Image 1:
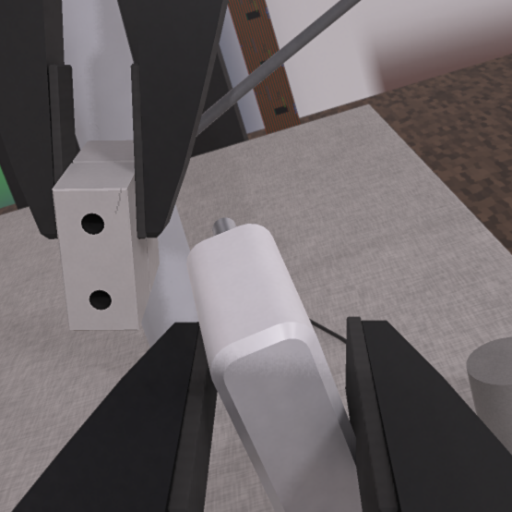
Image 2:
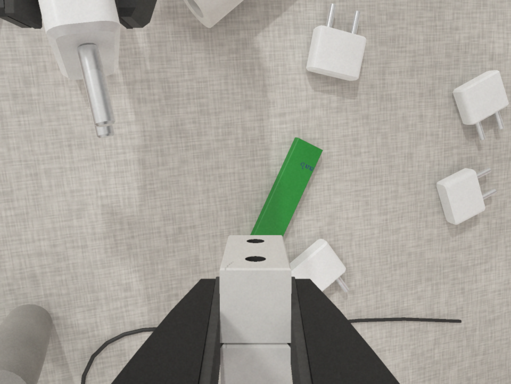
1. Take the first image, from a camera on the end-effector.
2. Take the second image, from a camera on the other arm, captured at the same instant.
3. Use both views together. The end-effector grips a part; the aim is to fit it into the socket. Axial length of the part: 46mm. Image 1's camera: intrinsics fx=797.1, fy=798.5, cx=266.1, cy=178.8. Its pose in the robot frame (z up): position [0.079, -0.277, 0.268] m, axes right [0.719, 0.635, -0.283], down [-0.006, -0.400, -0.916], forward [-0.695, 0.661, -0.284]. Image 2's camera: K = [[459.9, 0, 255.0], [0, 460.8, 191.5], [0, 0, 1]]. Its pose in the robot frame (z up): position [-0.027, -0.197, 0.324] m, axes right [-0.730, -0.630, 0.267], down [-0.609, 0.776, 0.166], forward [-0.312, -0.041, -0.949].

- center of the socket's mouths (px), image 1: (96, 262)
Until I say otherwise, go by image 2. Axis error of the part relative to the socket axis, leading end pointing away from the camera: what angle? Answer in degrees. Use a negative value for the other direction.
-6
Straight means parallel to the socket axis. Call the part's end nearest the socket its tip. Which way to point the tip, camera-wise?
Away from the camera.
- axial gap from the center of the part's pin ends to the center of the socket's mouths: 31.0 mm
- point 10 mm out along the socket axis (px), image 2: (255, 212)
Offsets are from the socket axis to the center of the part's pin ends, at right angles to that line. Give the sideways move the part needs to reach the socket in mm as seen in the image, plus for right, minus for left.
+36.0 mm
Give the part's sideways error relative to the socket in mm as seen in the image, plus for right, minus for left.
-36.0 mm
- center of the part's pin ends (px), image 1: (241, 269)
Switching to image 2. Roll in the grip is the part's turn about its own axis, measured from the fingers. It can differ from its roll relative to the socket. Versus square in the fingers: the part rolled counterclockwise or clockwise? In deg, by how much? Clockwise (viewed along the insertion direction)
counterclockwise, 18°
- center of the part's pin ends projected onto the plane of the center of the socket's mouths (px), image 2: (111, 263)
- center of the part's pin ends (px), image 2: (105, 131)
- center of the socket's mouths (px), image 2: (255, 249)
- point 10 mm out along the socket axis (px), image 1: (86, 283)
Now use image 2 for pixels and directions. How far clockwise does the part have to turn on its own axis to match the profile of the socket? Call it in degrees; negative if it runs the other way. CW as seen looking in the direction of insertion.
18
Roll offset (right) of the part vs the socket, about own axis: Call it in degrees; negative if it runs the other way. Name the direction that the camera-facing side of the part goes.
18
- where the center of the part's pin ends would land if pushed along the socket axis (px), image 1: (247, 205)
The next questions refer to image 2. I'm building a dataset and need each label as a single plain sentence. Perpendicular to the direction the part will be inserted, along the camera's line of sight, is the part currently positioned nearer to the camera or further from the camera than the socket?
It is positioned nearer to the camera.
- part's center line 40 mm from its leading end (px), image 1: (291, 415)
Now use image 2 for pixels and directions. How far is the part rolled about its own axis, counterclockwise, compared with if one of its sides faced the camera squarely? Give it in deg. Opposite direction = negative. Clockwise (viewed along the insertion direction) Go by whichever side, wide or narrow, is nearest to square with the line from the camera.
1
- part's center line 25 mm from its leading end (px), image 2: (80, 23)
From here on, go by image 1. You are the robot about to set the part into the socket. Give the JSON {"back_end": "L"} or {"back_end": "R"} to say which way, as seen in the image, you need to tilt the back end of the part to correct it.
{"back_end": "L"}
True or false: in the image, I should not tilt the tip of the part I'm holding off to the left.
True
